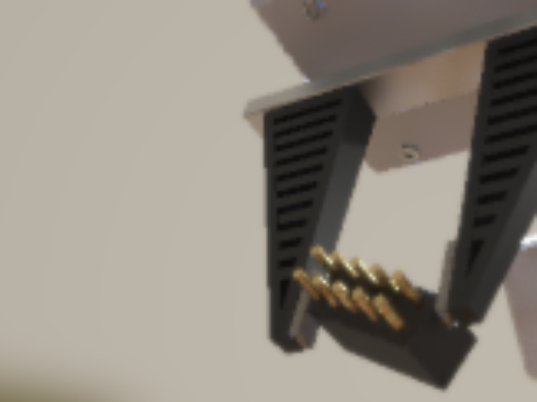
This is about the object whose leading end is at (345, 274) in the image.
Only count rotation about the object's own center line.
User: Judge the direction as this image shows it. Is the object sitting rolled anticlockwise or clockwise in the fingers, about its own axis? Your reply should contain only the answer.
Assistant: clockwise
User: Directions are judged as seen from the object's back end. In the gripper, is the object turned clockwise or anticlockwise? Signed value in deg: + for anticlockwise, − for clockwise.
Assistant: 27
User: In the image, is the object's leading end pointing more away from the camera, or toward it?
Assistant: toward
